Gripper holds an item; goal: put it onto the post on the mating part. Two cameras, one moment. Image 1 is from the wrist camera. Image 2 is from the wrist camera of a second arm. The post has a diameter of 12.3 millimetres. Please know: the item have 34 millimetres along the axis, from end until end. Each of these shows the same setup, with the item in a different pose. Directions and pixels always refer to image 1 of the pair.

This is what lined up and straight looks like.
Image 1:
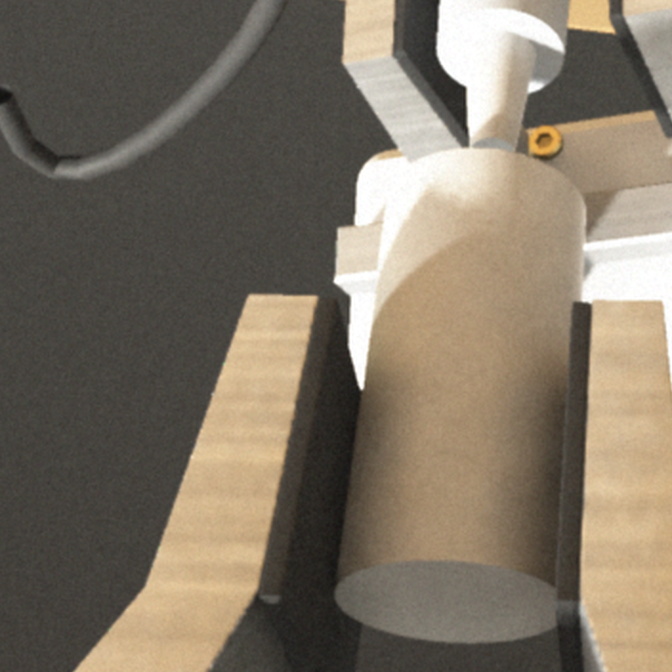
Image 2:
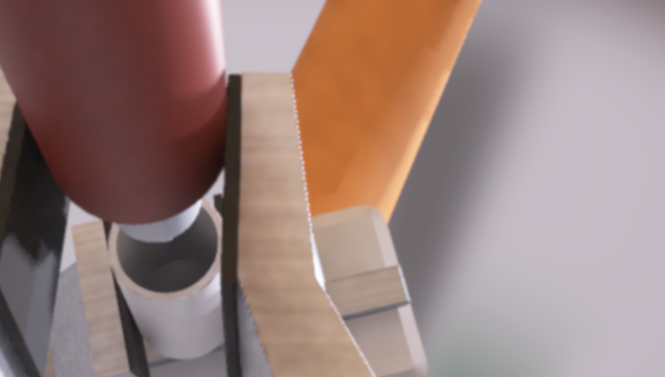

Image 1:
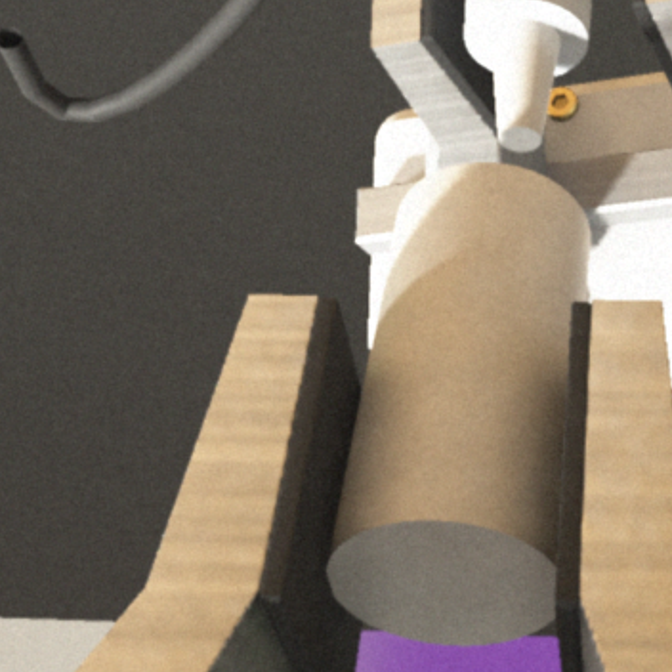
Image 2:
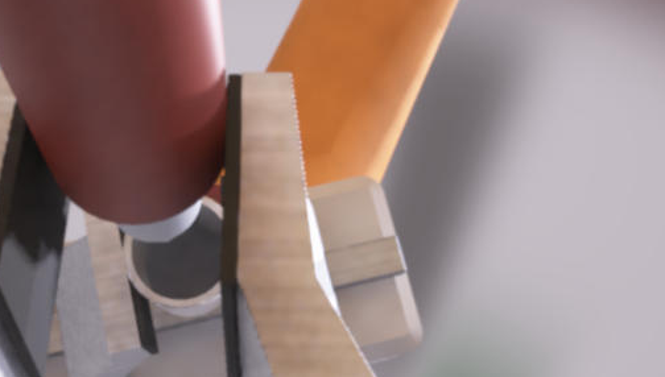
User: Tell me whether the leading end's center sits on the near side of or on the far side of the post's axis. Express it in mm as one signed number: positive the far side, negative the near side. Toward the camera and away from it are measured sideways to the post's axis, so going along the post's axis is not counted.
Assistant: 0.2

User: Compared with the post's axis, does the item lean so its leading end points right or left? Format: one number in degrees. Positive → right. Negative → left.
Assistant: 2.3

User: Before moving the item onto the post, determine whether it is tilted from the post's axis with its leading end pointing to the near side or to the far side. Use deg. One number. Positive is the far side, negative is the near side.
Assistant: 12.9
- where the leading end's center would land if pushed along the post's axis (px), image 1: [501, 139]
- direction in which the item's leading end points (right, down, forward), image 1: [0.04, -0.74, 0.67]

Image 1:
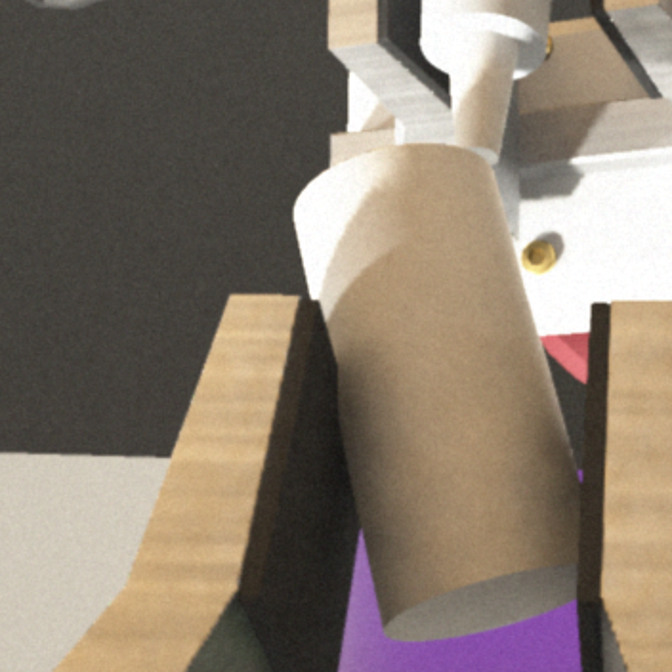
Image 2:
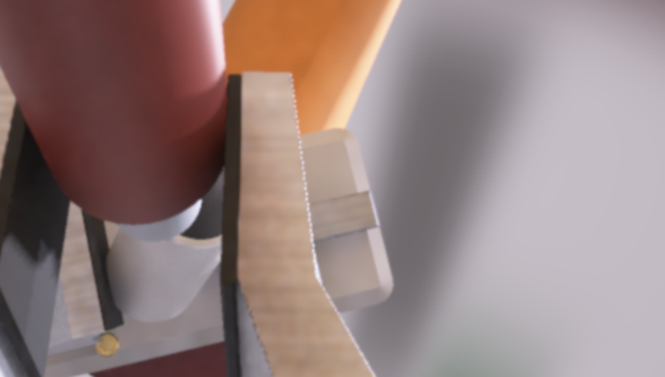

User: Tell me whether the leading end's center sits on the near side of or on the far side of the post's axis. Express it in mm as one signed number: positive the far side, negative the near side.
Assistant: -5.6

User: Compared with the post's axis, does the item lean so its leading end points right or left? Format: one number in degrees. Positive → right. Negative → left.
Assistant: -16.5

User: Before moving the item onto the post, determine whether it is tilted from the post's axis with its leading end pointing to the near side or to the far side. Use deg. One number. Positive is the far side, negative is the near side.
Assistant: 3.7
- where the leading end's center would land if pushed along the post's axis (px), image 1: [402, 118]
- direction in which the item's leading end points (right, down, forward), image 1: [-0.27, -0.88, 0.38]

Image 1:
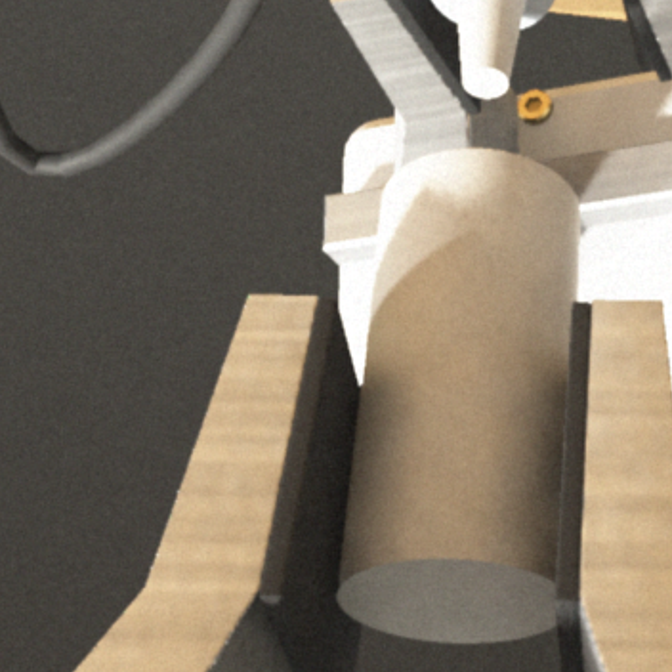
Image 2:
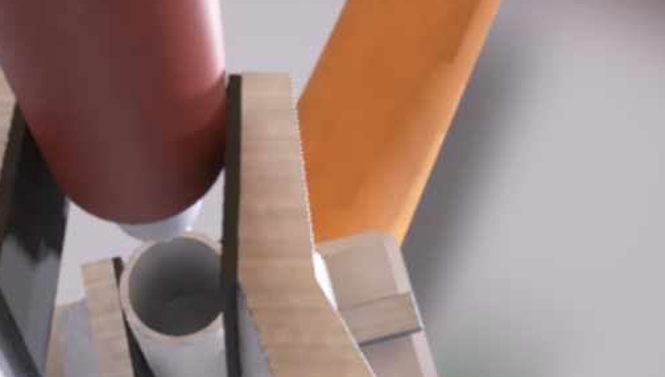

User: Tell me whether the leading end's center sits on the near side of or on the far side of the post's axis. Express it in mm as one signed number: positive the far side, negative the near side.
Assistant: 5.1

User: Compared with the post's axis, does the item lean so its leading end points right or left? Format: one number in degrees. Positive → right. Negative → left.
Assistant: 0.0

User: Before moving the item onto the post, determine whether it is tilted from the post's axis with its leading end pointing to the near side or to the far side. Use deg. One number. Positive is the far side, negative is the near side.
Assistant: 0.0
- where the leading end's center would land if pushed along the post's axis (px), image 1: [487, 123]
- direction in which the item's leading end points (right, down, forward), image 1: [0.01, -0.84, 0.54]
